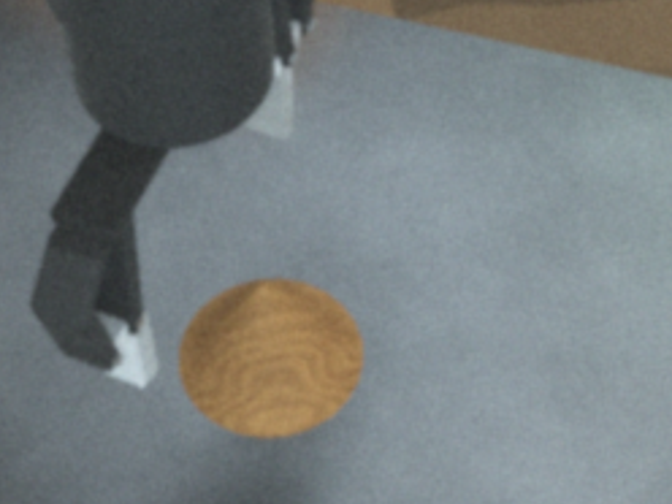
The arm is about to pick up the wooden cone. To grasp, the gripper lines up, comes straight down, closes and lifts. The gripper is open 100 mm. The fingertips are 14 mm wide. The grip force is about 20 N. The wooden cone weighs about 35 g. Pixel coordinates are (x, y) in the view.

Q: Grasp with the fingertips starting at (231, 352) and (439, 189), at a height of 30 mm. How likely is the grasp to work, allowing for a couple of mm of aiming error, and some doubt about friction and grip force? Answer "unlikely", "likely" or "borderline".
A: borderline
